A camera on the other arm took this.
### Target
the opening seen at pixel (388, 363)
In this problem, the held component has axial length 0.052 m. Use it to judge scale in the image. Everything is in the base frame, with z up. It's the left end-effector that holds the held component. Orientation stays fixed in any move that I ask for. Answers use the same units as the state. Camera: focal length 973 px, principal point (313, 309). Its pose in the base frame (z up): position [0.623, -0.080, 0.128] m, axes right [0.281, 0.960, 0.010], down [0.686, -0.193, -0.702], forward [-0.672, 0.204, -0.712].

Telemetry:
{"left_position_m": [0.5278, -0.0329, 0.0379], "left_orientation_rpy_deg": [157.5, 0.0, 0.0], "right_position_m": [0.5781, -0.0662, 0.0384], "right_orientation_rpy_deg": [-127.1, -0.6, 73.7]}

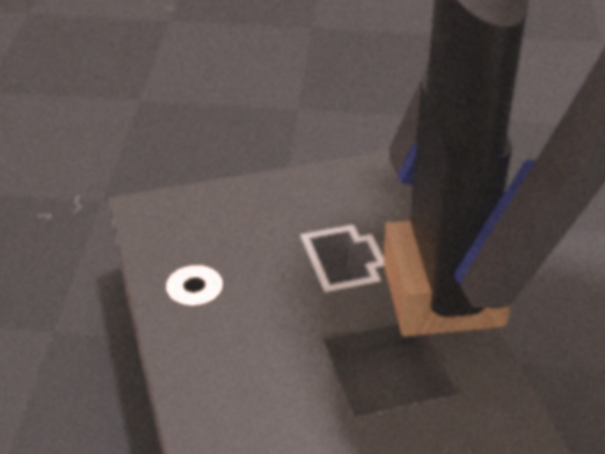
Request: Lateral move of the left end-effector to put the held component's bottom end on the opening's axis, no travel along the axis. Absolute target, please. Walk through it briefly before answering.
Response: Now at [0.5278, -0.0329, 0.0379]
Move by [0.0049, -0.0099, 0.0000]
x: 0.5278 + 0.0049 = 0.5327
y: -0.0329 - 0.0099 = -0.0428
z: 0.0379 + 0.0000 = 0.0379
=> [0.5327, -0.0428, 0.0379]
